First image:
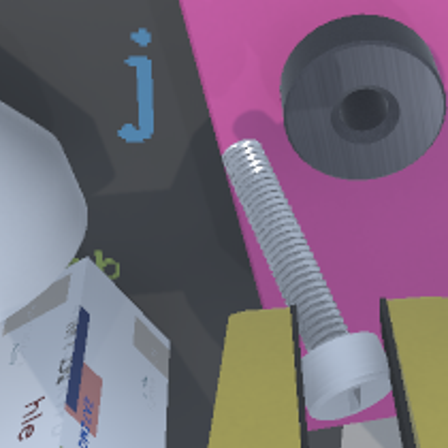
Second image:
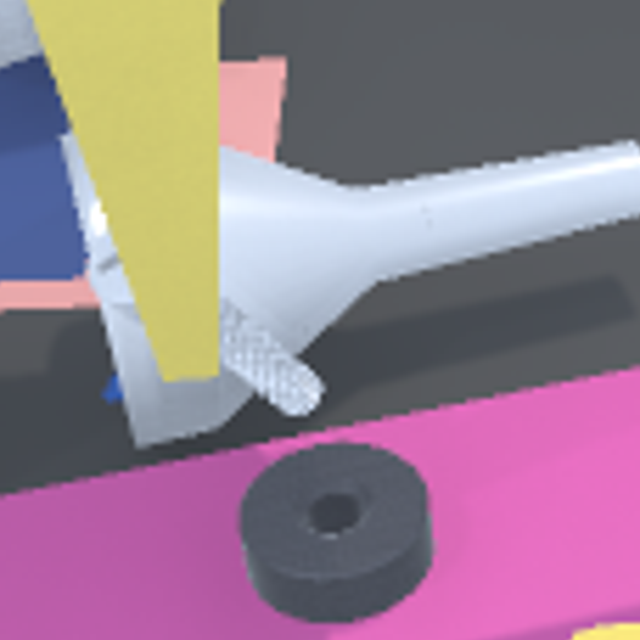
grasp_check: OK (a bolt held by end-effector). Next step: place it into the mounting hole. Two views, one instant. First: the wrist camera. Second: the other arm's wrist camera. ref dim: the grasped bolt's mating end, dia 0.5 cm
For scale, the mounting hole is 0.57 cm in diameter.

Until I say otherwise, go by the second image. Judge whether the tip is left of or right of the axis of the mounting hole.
left

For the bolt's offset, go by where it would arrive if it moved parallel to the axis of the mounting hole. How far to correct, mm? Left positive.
-1 mm

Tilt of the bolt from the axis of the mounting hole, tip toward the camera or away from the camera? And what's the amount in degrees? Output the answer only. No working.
18 degrees away

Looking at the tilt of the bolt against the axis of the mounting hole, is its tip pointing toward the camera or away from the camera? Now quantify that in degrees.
18 degrees away

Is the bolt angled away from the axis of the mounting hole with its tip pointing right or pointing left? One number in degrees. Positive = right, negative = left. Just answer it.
24

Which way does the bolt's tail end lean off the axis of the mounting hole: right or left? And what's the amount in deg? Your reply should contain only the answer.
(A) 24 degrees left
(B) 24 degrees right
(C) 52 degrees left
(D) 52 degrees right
A

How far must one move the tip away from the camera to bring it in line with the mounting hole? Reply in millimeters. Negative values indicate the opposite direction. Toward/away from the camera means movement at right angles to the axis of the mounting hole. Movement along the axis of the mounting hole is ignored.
-15

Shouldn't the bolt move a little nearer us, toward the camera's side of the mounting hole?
Yes

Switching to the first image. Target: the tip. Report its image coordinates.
[240, 151]

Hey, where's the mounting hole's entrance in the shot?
[365, 115]

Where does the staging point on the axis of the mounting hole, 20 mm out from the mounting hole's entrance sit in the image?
[390, 219]

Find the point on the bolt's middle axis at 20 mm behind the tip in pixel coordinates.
[308, 297]

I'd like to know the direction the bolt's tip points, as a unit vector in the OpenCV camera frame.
[-0.35, -0.79, 0.51]

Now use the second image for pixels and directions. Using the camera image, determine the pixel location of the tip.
[301, 395]

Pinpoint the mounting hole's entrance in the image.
[333, 505]

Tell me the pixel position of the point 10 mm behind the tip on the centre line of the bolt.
[253, 355]

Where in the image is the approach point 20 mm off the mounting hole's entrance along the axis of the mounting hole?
[310, 354]

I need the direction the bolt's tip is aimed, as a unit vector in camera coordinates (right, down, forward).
[0.32, 0.40, 0.86]

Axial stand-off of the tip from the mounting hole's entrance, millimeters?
2 mm

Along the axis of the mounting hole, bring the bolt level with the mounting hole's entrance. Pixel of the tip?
[303, 408]

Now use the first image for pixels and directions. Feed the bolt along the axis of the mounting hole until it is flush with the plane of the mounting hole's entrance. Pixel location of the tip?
[240, 143]

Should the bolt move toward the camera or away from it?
toward

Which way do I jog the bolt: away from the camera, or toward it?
toward
